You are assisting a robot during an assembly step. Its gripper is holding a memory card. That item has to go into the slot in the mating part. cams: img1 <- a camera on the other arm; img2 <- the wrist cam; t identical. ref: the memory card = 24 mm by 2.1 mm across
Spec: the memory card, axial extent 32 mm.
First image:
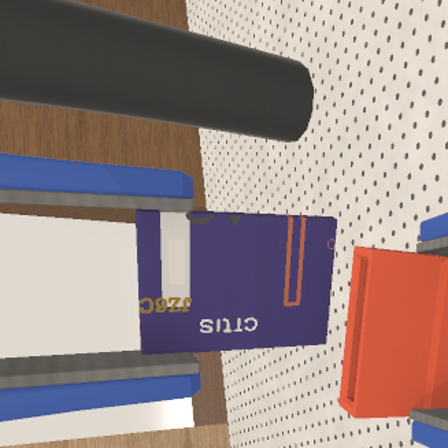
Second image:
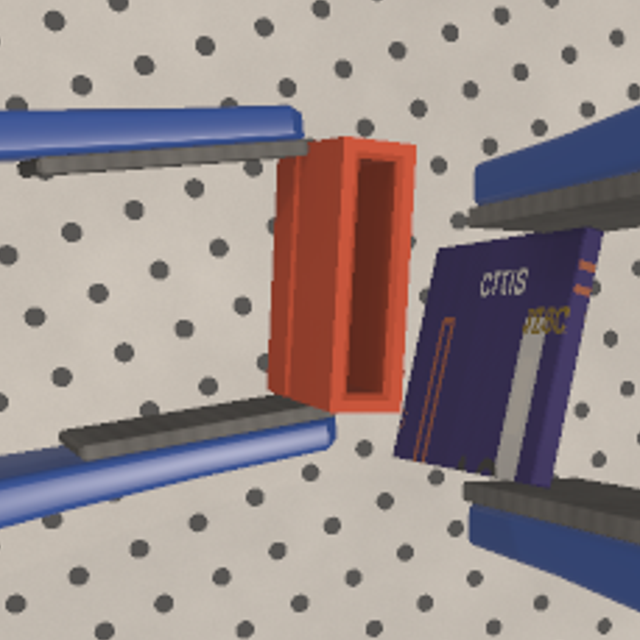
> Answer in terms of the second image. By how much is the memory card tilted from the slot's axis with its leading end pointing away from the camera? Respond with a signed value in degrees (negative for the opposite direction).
+2
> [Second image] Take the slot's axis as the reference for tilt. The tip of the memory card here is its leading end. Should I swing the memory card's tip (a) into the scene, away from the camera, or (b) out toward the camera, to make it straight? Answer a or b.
b
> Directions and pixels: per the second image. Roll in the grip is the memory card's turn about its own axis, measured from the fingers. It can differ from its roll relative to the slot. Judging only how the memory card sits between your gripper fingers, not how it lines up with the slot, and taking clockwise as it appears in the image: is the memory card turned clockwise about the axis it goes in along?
Yes
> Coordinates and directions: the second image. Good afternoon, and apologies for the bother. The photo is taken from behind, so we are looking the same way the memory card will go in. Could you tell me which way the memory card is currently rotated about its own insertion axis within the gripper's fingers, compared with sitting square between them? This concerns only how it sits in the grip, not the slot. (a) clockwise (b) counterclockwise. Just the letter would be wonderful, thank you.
a
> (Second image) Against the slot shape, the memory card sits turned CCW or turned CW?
CW
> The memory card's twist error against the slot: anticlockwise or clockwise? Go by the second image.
The twist error is clockwise.
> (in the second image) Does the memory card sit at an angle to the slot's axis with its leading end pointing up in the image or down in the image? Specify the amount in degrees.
Down, 5°
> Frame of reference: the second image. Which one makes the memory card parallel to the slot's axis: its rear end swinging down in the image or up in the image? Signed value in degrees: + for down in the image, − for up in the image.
+5
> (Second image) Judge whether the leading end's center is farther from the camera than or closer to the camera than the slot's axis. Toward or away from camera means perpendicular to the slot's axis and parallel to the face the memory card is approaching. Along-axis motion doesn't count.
Farther
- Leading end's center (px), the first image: (330, 282)
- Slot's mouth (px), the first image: (354, 331)
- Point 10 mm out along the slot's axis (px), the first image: (301, 329)
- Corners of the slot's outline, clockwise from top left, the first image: (357, 258), (366, 260), (352, 404), (343, 397)
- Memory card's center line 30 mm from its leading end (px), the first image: (152, 284)
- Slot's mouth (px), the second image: (373, 278)
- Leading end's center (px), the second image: (422, 354)
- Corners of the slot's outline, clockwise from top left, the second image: (361, 157), (398, 161), (385, 394), (348, 394)
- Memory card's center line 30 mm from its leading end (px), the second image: (557, 356)
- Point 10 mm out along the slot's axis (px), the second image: (410, 281)
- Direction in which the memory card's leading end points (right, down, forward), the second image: [-0.47, -0.04, 0.88]
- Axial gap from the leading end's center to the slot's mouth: 3.8 mm
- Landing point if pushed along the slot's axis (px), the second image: (408, 351)
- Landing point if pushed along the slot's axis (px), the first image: (349, 284)
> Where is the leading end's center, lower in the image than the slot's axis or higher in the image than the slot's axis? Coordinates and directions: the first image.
Higher
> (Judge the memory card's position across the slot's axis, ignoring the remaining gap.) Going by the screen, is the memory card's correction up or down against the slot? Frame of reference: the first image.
The correction is down on the screen.
